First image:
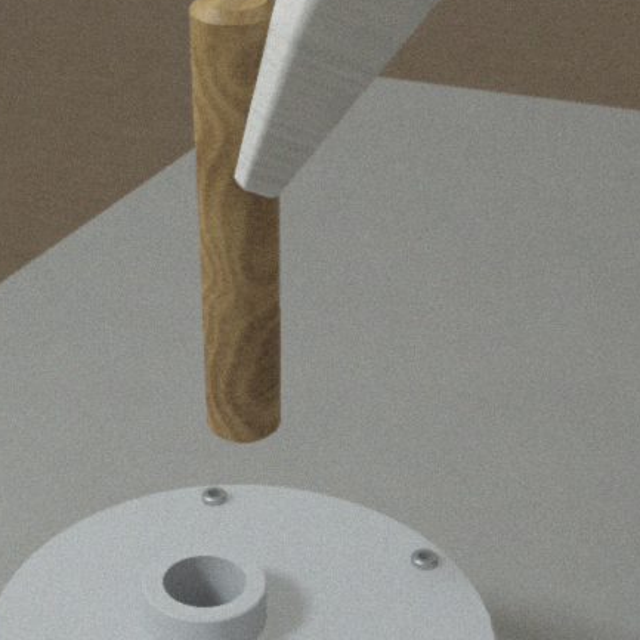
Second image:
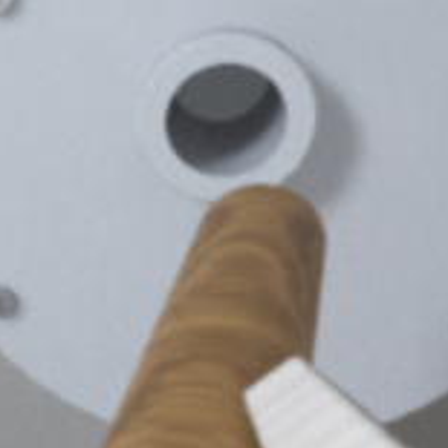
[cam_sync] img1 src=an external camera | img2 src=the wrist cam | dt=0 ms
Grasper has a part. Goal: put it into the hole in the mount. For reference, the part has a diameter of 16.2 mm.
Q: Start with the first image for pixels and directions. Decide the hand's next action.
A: Tilt the part's back end 8° further from the camera, pivoting on its tip. Move the part 8.6 mm to the left. Then guide it straight in.
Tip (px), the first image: [244, 425]
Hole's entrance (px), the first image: [204, 580]
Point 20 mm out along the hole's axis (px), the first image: [204, 508]
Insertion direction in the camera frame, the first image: [0.00, 0.91, 0.42]
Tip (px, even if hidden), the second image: [261, 237]
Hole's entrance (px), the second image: [225, 121]
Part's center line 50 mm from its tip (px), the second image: [216, 402]
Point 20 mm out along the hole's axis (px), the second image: [228, 147]
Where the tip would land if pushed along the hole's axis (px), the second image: [248, 165]
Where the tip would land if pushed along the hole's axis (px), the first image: [241, 580]
